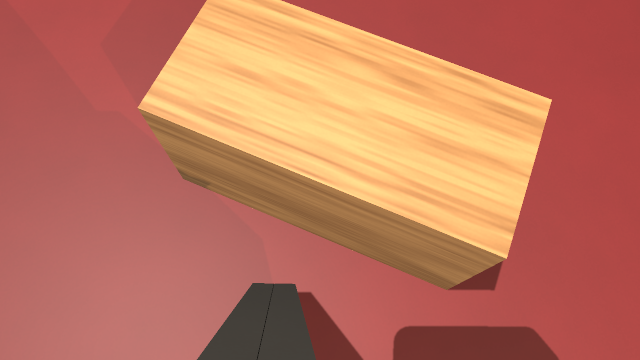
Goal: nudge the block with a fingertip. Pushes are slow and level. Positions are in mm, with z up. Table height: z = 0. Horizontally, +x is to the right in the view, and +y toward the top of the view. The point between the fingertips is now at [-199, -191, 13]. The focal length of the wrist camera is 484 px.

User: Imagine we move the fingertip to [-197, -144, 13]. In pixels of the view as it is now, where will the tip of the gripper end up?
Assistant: [285, 173]

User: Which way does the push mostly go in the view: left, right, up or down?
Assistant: up

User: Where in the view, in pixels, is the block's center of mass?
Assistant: [341, 144]

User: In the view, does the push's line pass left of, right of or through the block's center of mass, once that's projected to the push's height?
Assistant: Left of it

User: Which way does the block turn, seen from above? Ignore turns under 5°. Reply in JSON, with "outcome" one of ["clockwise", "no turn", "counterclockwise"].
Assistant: {"outcome": "clockwise"}
